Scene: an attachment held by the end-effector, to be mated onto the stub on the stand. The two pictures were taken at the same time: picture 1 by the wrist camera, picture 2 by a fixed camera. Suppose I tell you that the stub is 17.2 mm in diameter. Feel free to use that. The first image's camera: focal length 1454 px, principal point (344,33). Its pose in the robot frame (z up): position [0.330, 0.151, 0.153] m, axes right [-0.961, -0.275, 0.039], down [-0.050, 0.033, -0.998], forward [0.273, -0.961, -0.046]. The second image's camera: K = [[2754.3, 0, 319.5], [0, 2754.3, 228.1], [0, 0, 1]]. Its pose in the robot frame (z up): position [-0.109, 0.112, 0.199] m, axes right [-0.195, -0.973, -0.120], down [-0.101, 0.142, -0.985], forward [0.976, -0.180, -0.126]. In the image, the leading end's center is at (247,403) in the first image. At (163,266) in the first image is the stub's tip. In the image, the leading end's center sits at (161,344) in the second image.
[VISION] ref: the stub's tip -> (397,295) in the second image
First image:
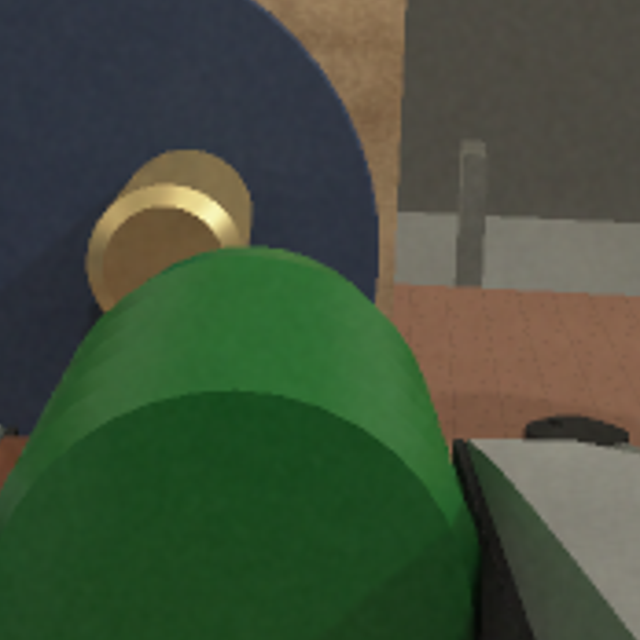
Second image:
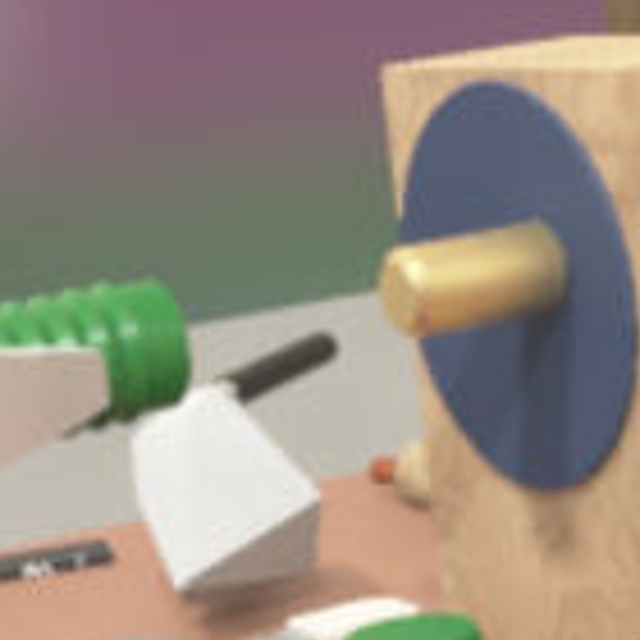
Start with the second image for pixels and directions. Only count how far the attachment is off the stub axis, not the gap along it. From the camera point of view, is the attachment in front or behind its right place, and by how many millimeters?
In front, 10.9 mm
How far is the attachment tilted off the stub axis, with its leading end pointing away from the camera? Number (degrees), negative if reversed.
0.4
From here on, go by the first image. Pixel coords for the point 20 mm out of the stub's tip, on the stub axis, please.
(144,310)
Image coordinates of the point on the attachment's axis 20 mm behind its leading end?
(238,508)
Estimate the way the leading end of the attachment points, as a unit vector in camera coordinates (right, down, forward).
[-0.04, -0.05, 1.00]
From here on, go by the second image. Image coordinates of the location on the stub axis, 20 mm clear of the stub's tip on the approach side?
(304,315)
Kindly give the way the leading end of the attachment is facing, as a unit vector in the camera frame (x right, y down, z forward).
[0.86, -0.17, 0.48]
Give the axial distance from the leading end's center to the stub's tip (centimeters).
5.43
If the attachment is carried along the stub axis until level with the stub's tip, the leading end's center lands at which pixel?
(426,289)
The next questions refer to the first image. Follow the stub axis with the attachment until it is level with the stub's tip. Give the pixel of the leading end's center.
(264,251)
